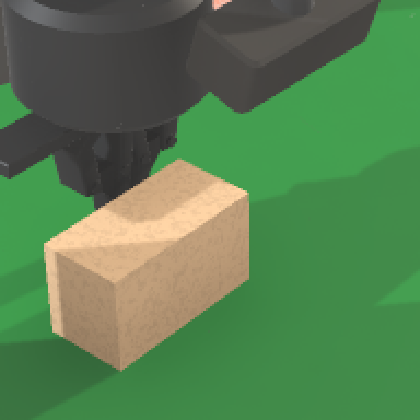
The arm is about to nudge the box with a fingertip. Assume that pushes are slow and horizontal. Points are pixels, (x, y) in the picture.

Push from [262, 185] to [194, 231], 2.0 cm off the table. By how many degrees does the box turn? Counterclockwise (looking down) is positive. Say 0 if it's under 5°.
0
